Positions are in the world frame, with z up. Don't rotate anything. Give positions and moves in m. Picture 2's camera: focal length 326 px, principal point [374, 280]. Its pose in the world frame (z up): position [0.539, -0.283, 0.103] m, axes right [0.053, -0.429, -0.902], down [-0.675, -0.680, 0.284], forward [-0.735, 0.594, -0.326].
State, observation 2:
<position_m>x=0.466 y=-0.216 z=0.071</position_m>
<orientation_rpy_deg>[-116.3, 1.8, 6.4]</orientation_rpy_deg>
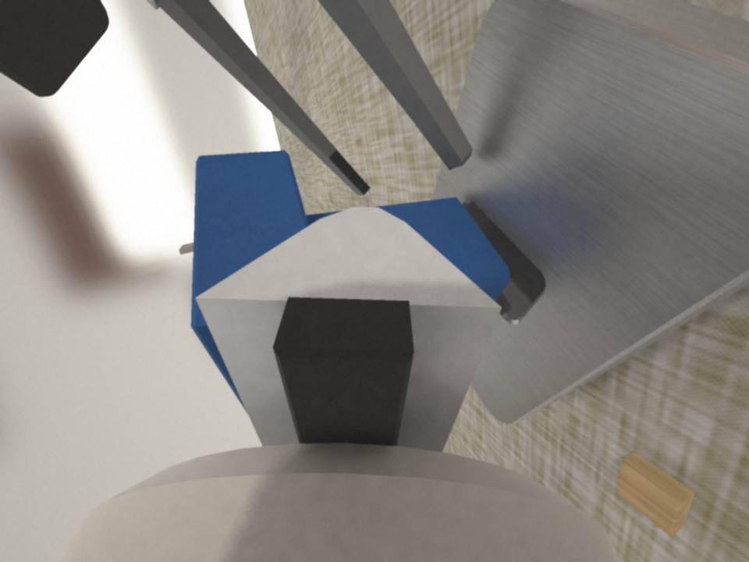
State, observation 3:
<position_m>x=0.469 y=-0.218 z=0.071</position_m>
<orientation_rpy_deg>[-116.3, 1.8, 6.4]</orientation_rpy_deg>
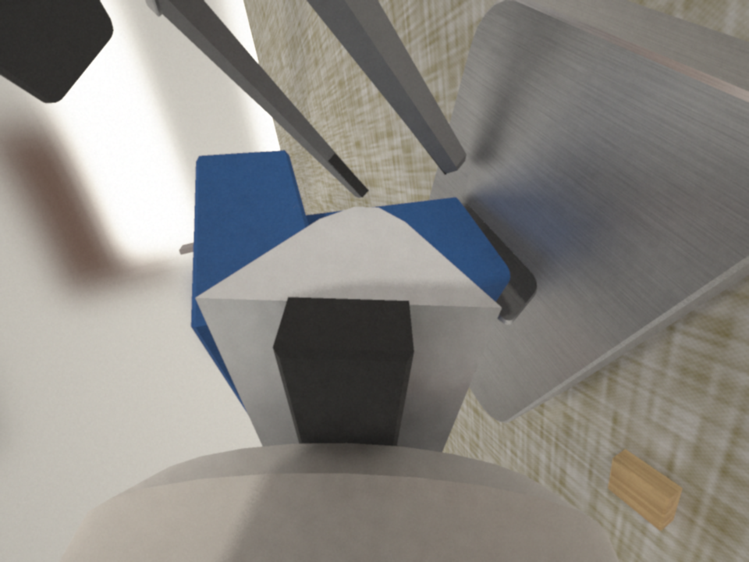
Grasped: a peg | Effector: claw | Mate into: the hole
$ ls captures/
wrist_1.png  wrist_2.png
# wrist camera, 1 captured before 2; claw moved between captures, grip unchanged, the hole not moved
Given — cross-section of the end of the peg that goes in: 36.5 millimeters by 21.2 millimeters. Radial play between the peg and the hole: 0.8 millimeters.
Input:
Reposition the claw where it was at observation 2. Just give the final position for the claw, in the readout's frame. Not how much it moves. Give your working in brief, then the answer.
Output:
Now at x=0.469 y=-0.218 z=0.071
Move by x=-0.003 y=0.002 z=0.000
x: 0.469 - 0.003 = 0.466
y: -0.218 + 0.002 = -0.216
z: 0.071 + 0.000 = 0.071
Answer: x=0.466 y=-0.216 z=0.071
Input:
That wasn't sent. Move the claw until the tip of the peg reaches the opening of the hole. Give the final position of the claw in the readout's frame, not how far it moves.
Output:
x=0.465 y=-0.221 z=0.066
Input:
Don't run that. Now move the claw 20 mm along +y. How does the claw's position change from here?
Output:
x=0.000 y=0.020 z=0.000
